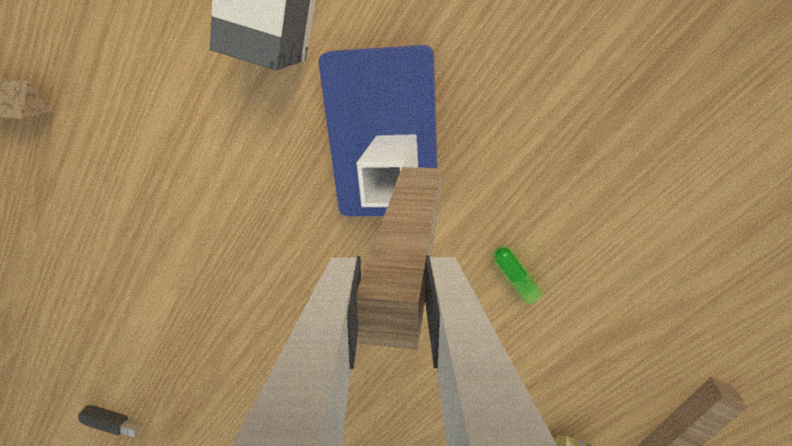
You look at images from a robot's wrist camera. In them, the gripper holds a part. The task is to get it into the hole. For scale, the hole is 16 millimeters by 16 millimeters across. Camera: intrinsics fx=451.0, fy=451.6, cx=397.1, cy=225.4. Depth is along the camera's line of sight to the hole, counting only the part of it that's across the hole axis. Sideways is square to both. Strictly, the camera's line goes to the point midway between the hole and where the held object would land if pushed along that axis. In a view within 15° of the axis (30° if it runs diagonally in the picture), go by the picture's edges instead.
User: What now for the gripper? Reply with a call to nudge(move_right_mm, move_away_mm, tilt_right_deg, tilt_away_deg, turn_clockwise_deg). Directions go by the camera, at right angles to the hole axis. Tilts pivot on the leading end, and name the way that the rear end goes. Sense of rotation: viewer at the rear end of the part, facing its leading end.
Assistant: nudge(-14.9, 7.2, -1, -4, -4)
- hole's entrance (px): (382, 185)
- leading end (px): (421, 185)
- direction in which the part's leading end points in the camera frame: [0.15, -0.50, 0.85]
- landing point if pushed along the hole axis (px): (421, 184)
